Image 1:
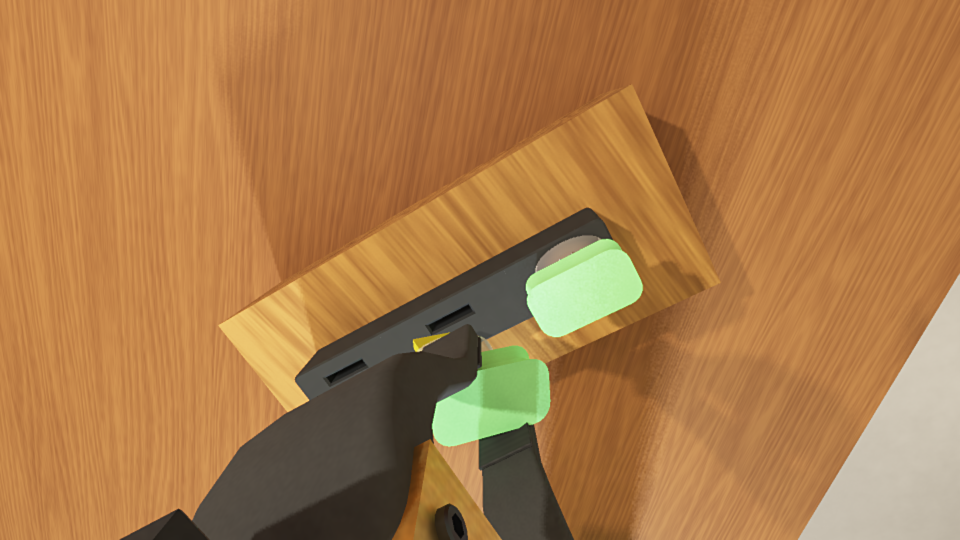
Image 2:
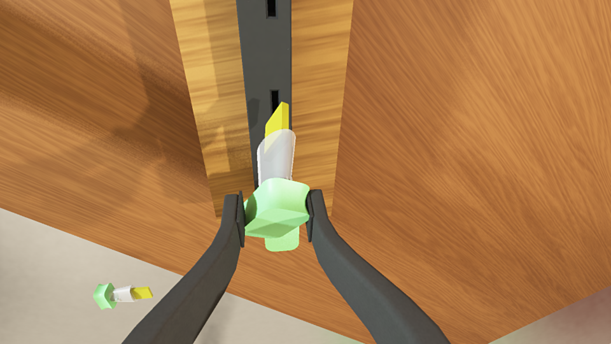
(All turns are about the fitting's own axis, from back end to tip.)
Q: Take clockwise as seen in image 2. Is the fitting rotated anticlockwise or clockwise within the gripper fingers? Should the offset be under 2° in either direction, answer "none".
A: Clockwise

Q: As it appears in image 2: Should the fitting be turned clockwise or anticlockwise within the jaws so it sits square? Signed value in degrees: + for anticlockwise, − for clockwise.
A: 26

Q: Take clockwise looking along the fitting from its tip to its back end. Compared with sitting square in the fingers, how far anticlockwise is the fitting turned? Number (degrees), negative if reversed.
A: 26
